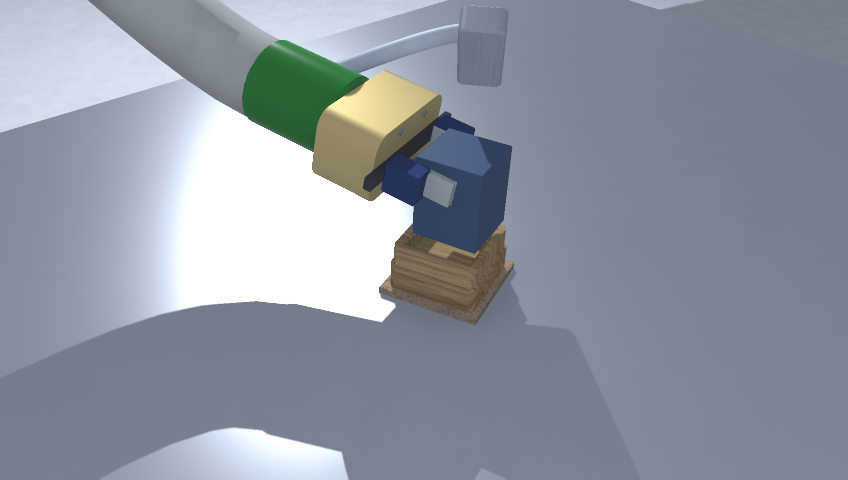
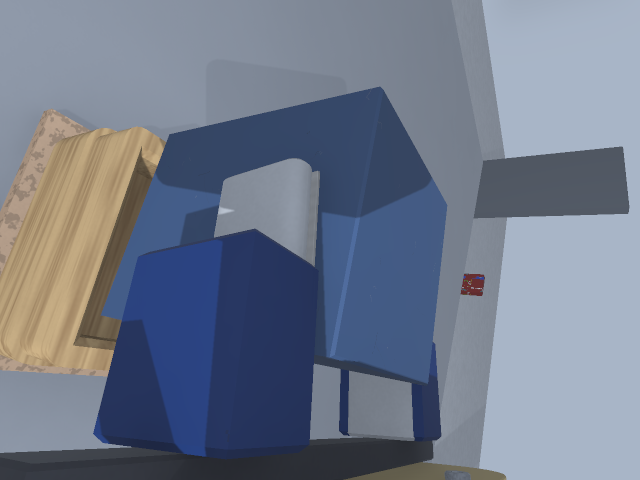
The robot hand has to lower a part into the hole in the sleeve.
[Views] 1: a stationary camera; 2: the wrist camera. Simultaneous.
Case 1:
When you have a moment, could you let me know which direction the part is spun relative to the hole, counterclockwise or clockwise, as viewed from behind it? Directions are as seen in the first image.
Clockwise
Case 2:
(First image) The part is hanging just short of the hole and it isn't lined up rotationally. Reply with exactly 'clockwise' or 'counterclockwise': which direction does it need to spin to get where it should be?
counterclockwise
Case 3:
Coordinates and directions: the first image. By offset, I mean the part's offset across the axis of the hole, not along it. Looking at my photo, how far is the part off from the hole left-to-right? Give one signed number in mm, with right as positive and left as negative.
+4.9 mm
